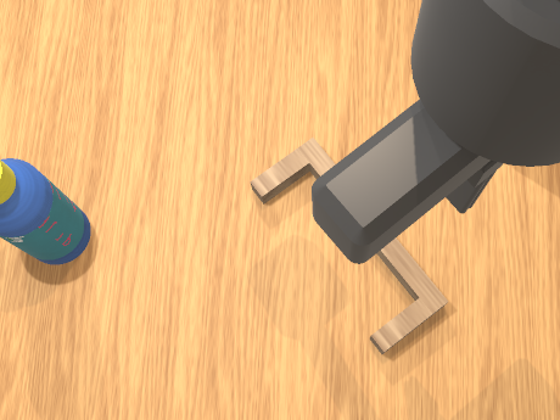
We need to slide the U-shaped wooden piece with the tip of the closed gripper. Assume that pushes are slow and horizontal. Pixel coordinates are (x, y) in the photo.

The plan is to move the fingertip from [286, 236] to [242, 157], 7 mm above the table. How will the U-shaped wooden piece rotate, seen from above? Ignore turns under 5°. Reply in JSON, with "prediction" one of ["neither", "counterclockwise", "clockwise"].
{"prediction": "clockwise"}
